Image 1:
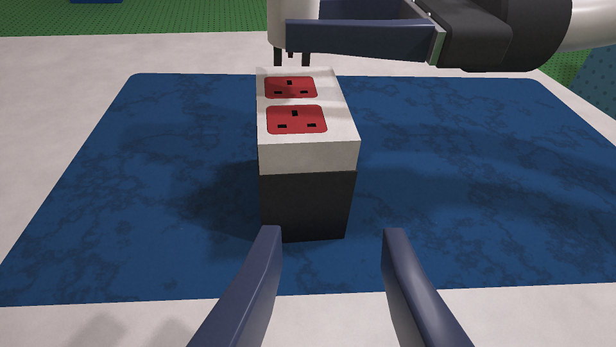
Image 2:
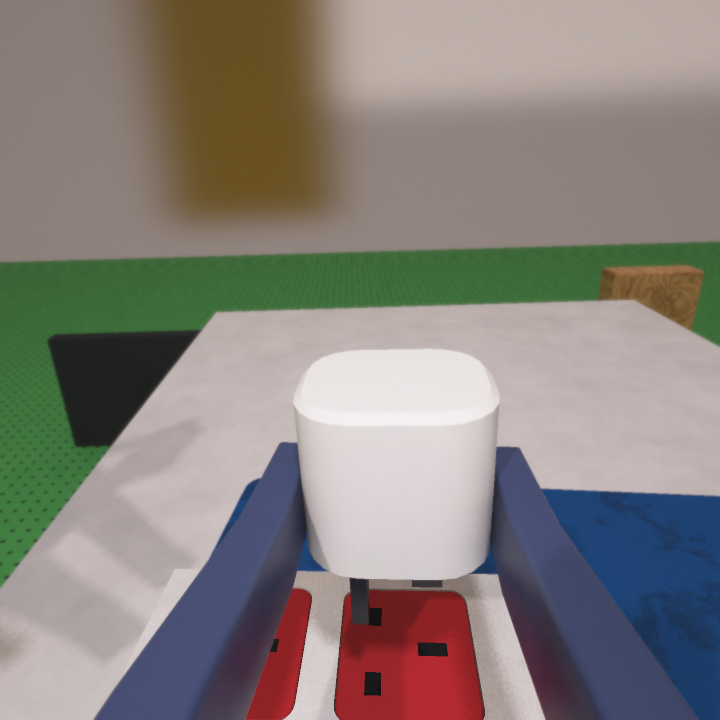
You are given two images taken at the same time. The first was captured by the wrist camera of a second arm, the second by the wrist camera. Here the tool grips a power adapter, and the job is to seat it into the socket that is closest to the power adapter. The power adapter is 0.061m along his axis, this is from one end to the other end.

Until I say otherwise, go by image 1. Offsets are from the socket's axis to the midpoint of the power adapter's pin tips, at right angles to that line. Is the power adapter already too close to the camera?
Yes

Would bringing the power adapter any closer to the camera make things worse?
Yes

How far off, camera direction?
2 mm too close to the camera.
